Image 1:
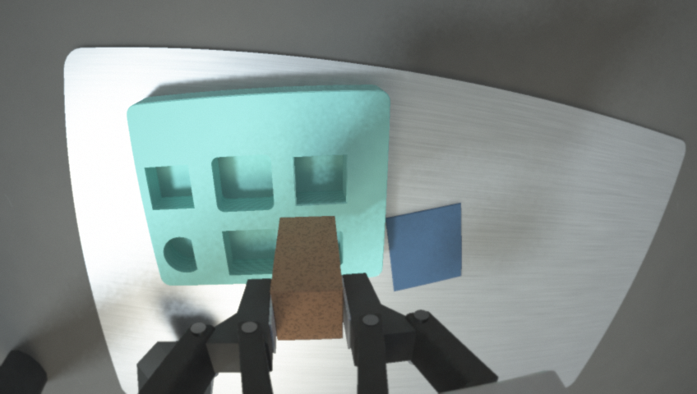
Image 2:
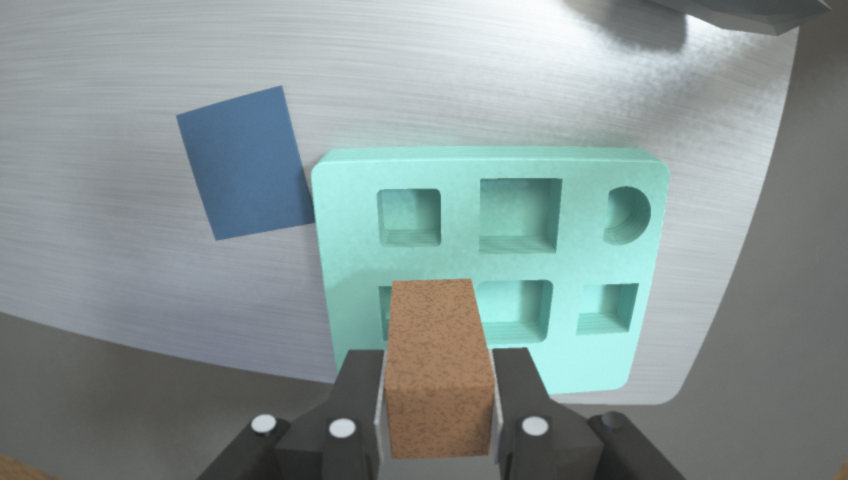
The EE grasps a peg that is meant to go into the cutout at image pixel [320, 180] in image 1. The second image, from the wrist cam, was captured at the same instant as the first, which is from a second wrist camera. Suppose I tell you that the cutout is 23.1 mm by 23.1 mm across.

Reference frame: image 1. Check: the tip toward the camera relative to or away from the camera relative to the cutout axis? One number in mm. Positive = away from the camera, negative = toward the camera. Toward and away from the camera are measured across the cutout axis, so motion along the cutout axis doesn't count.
15.9
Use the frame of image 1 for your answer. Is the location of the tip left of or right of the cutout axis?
Left
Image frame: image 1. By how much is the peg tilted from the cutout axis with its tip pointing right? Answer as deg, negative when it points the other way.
2
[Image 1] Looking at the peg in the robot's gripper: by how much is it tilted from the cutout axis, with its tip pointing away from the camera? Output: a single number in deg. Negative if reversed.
-2
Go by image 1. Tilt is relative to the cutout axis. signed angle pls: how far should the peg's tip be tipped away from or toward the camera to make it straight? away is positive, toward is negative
+2°
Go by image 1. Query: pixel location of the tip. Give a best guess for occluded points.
(308,239)
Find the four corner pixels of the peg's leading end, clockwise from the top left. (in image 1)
(281,217), (333,216), (334,259), (284,260)
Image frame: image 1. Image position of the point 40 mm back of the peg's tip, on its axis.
(308,303)
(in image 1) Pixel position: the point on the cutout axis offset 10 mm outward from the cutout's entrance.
(322,189)
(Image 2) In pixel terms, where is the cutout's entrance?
(413,315)
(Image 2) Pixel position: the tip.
(432,312)
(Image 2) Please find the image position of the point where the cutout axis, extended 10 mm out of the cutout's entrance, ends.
(412,331)
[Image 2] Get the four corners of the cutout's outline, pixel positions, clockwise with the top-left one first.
(378,287), (446,286), (446,341), (382,341)
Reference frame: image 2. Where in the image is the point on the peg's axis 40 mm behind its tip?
(439,404)
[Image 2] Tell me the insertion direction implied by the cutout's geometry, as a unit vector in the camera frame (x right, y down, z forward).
[0.02, -0.42, 0.91]
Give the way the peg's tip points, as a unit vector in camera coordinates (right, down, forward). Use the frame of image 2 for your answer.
[-0.02, -0.38, 0.92]
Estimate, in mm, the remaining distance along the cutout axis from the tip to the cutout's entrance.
23.3 mm
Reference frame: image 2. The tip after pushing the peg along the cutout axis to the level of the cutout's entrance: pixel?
(432,274)
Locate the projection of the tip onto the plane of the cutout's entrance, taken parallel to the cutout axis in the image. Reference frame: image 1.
(306,213)
